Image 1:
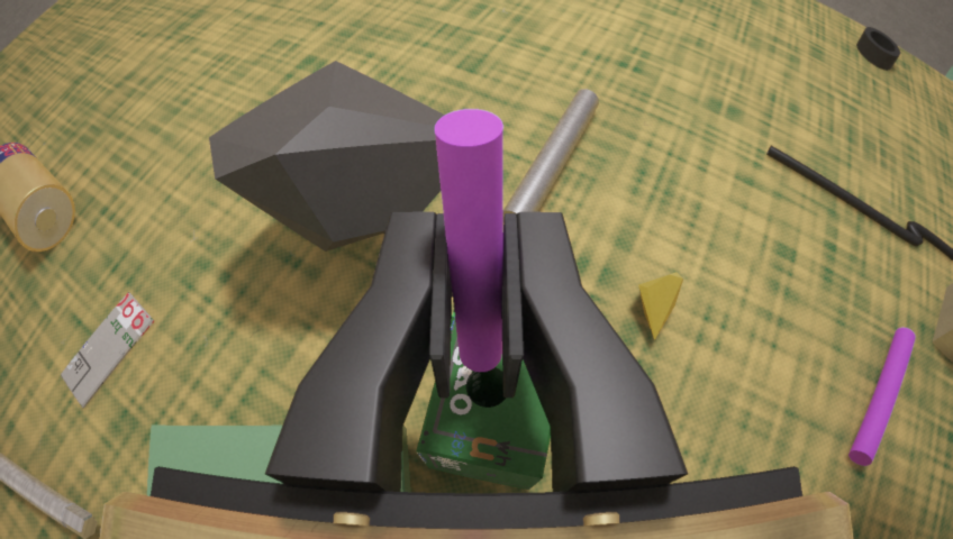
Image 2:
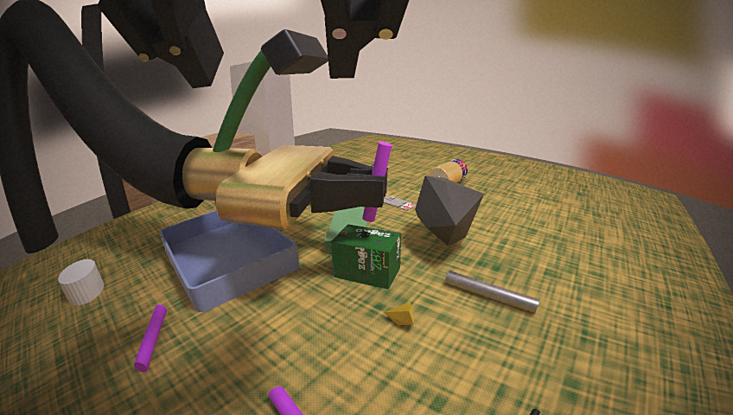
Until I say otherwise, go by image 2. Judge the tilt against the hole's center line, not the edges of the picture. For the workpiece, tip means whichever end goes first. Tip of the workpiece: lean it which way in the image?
Right
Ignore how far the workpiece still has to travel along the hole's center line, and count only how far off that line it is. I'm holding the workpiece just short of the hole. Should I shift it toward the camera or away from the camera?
I should shift it toward the camera.
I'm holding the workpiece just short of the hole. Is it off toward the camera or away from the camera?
It's off away from the camera.
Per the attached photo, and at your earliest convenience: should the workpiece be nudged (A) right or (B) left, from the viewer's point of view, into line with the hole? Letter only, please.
B
